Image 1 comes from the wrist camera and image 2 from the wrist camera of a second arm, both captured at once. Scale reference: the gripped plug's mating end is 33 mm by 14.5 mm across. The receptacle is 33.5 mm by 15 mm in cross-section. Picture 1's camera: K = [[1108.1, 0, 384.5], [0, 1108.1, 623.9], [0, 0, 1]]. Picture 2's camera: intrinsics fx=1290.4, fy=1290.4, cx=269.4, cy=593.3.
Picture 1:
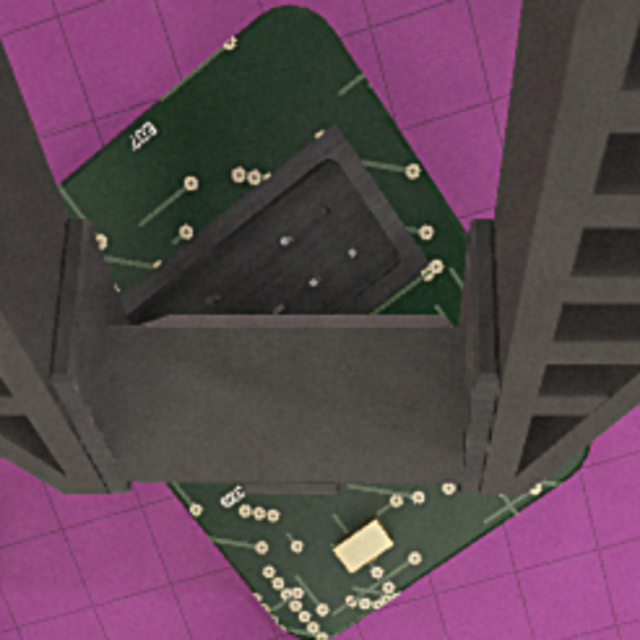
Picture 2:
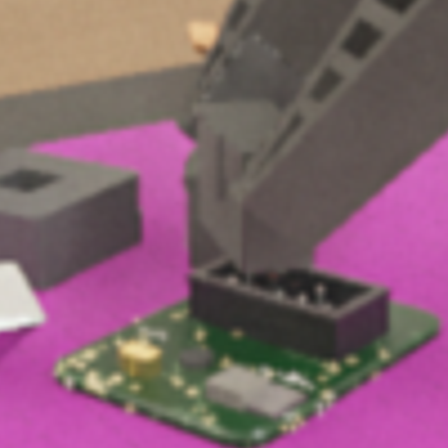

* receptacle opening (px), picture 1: (259, 292)
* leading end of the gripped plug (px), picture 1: (307, 378)
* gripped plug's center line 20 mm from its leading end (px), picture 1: (289, 403)
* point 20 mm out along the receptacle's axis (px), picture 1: (236, 304)
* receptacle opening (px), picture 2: (287, 280)
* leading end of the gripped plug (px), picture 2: (254, 242)
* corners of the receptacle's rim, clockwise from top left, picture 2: (201, 273), (246, 252), (375, 288), (333, 311)
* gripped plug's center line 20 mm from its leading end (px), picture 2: (255, 137)
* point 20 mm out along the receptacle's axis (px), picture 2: (288, 183)
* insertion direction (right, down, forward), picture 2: [0.00, 0.82, 0.58]
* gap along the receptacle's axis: 11 mm
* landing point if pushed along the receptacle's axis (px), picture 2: (255, 297)
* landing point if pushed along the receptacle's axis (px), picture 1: (315, 366)
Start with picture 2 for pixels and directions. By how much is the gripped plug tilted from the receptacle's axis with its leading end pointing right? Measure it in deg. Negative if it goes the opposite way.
-0.7
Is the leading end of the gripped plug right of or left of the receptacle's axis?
left
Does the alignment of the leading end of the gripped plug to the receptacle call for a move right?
yes
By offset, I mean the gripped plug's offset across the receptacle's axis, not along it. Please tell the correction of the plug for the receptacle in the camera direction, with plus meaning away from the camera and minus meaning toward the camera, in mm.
+9 mm
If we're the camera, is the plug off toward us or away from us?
toward us
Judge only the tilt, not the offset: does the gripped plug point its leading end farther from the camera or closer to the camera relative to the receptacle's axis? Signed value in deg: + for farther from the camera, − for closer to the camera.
-0.9
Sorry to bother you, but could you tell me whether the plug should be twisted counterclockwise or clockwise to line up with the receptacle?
Counterclockwise
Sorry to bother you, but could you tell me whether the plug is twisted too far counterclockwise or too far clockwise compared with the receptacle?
Clockwise
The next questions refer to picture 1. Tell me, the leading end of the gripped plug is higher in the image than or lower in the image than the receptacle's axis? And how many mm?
lower, 9 mm
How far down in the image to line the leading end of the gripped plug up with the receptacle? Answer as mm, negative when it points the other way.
-9
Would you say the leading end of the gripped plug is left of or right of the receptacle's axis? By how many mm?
right, 7 mm
